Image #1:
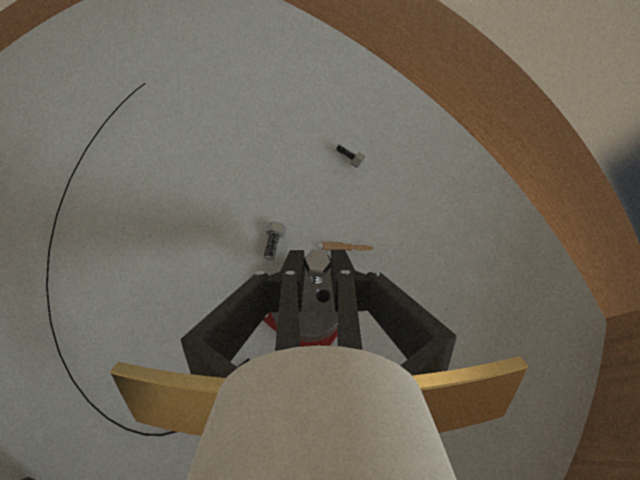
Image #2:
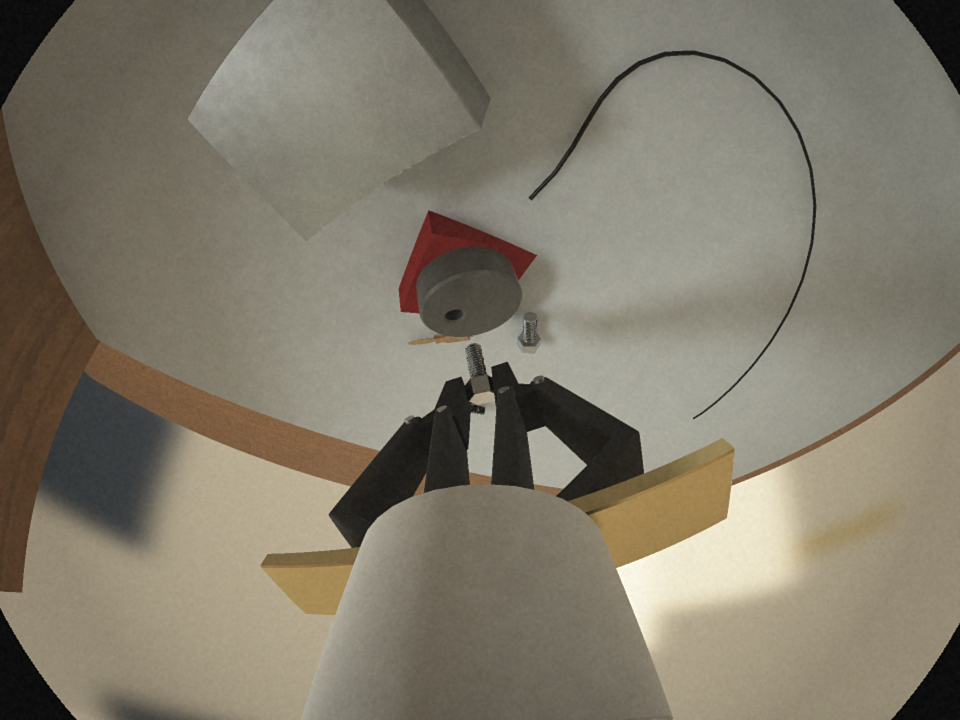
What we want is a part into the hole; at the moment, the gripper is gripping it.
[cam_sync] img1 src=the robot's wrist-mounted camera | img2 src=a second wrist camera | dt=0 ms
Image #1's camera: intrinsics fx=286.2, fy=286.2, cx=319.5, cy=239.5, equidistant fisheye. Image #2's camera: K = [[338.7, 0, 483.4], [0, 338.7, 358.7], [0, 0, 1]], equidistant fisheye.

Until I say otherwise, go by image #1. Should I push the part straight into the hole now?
Not yet. Tilt the part's rear end 4° away from the camera, pivoting on its tip. Move the part 6.2 mm right and 5.3 mm towards the camera. Then push it straight in.
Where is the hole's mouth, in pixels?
(323, 295)
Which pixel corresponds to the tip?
(316, 277)
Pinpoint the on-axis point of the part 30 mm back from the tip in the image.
(317, 262)
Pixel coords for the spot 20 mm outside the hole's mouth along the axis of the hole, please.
(324, 285)
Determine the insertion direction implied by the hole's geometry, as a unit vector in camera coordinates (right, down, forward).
[-0.03, 0.52, 0.85]
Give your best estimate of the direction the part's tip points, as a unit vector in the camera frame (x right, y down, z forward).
[-0.04, 0.46, 0.89]
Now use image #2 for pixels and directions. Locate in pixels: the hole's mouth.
(454, 316)
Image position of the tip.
(472, 347)
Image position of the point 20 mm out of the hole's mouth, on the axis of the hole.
(460, 344)
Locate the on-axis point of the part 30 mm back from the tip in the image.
(482, 393)
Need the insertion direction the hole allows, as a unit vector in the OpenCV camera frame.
[-0.22, -0.86, 0.46]
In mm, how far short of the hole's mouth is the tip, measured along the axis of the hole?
21.2 mm
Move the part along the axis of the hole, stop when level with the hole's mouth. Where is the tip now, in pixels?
(466, 318)
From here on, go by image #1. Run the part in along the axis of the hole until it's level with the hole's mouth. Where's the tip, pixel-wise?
(315, 288)
